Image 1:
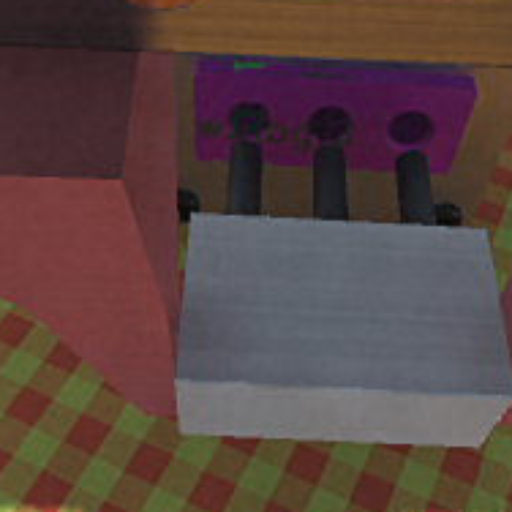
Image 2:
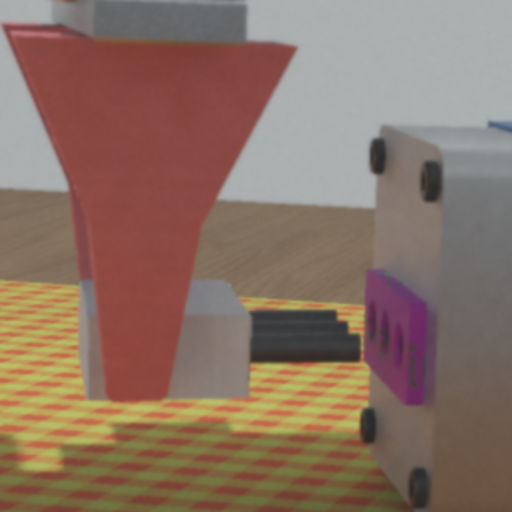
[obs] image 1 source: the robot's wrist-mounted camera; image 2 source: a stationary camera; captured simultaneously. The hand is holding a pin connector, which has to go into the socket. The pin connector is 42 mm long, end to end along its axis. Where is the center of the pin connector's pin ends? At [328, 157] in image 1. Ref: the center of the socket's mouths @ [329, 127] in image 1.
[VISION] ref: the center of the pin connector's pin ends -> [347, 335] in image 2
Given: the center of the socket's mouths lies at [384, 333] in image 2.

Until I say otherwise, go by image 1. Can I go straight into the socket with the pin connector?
Yes. It's lined up and straight, so push it straight in.
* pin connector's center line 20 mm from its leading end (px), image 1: [332, 265]
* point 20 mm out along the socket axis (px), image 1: [333, 227]
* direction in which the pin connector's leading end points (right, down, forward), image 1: [0.03, -0.85, 0.52]
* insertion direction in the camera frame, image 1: [0.03, -0.85, 0.53]
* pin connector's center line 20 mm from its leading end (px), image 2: [224, 336]
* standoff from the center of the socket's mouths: 6.2 mm
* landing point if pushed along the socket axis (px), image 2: [384, 335]
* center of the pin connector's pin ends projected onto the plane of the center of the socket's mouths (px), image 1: [327, 128]
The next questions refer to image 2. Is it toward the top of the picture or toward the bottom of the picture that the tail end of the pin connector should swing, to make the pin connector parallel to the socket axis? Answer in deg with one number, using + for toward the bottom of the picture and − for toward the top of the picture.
-0.5
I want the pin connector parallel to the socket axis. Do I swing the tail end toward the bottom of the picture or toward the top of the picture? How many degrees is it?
up, 0.5 deg
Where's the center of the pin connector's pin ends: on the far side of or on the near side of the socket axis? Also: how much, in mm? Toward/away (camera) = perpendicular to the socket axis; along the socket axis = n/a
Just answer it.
far side, 0.3 mm
